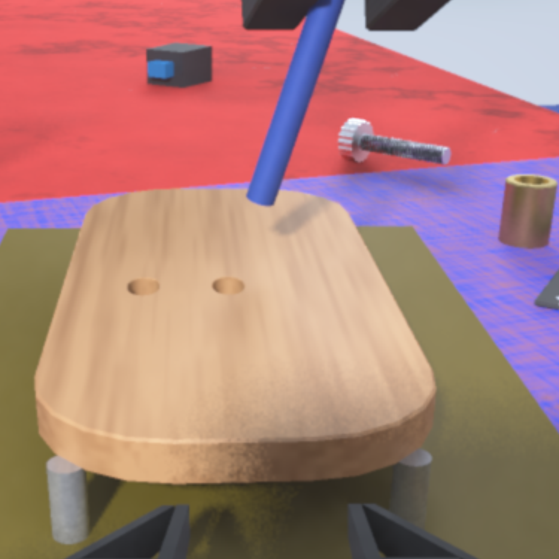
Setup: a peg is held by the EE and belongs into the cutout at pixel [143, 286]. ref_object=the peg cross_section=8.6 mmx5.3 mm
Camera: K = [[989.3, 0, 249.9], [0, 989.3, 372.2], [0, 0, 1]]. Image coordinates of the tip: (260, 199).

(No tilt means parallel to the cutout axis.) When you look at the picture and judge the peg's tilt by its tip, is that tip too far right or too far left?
The tip is too far left.

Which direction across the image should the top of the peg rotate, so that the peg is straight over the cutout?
Left

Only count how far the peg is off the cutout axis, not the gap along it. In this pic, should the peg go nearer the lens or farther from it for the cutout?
Nearer

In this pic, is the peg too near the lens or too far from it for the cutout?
Too far

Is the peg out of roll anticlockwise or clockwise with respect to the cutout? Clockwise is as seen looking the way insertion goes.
clockwise

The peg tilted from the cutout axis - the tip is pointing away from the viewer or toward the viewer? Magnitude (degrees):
1° toward

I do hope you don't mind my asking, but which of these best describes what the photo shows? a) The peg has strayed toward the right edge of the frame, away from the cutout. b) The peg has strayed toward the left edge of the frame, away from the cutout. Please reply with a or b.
a
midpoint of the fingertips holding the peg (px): (347, 11)
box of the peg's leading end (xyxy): [246, 193, 274, 206]
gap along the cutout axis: 12 mm
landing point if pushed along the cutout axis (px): (259, 262)
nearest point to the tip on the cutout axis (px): (141, 219)
